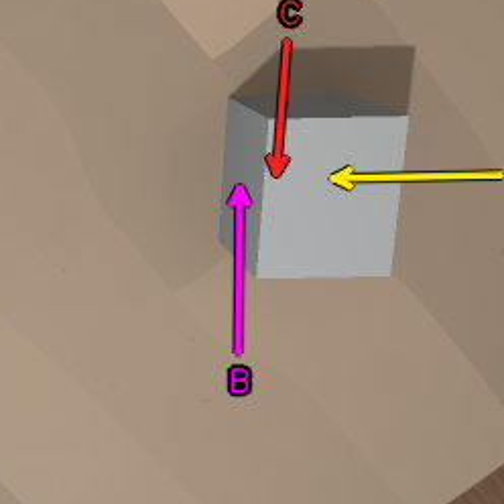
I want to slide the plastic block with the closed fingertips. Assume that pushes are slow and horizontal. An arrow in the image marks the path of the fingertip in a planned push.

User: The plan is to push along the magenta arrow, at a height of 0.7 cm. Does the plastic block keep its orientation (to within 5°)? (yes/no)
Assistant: no
